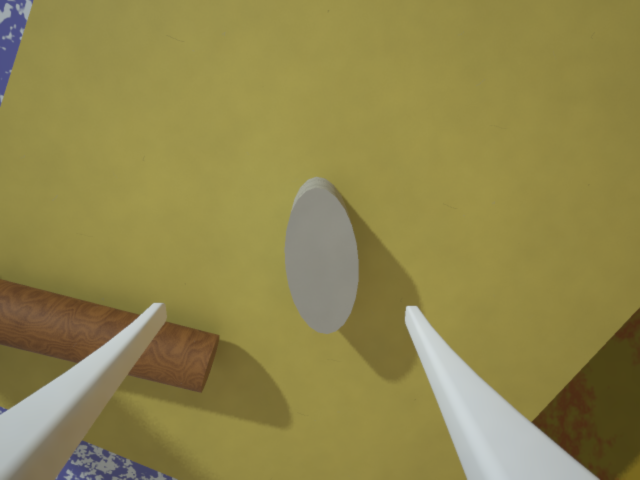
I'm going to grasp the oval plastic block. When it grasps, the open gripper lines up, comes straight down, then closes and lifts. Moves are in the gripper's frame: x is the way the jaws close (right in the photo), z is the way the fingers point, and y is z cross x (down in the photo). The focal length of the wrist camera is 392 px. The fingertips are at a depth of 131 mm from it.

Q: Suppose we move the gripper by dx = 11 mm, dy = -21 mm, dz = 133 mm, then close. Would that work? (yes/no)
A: no
